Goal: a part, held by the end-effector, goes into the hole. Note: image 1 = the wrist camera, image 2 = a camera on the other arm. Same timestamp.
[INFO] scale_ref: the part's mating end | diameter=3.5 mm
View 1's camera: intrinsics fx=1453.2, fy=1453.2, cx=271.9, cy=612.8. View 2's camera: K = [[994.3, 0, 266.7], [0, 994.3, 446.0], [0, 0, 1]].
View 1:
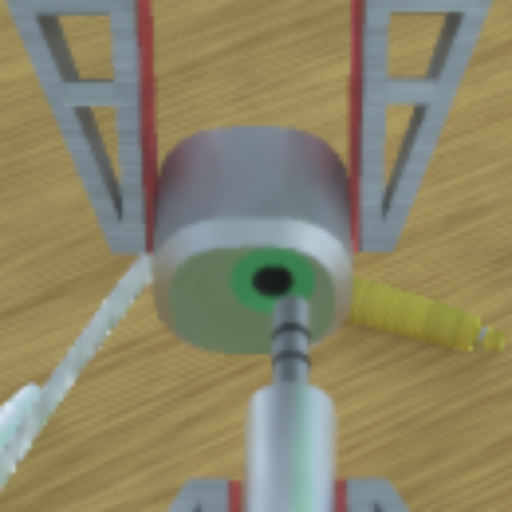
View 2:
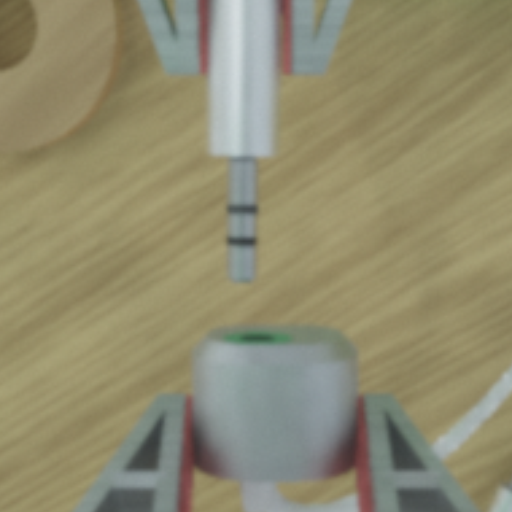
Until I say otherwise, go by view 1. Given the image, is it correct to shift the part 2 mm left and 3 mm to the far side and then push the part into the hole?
Yes. It's already straight, so go ahead.
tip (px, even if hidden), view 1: (291, 305)
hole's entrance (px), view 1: (273, 281)
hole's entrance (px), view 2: (257, 338)
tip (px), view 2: (241, 281)
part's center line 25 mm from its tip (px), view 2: (244, 49)
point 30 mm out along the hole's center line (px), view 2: (256, 74)
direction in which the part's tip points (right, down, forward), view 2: [-0.02, 0.96, 0.29]
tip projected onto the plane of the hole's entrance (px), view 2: (242, 343)
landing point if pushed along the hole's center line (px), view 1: (291, 254)
